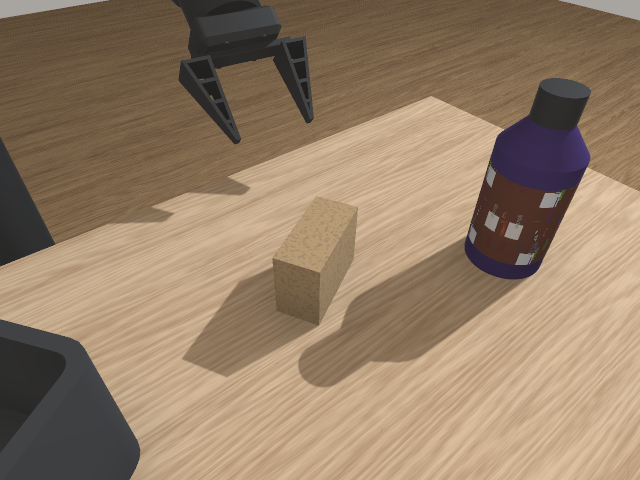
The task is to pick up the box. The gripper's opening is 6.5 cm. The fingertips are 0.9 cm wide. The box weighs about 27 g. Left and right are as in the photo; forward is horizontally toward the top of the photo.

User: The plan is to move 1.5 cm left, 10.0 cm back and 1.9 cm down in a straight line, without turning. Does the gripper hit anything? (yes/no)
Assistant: no
